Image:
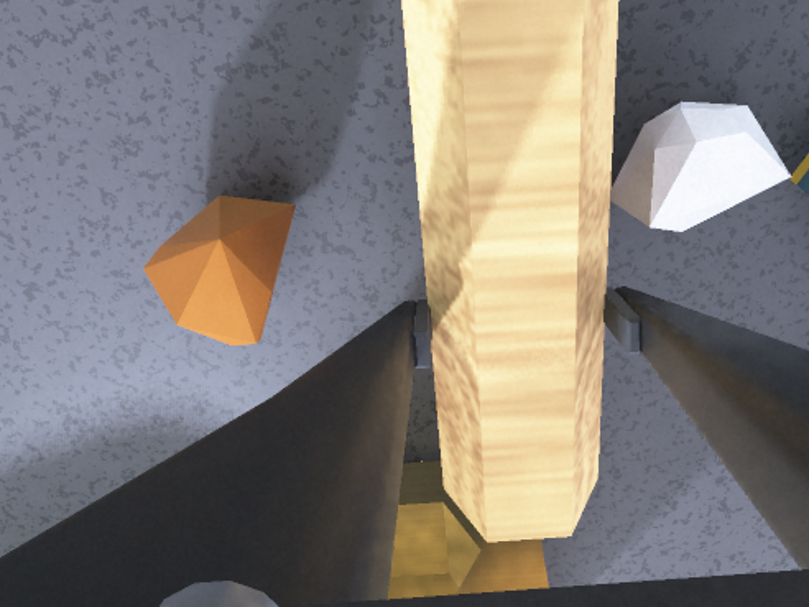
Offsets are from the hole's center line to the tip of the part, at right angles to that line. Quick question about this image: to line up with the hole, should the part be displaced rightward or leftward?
It should be displaced leftward.
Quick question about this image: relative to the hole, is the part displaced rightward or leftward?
It's displaced rightward.
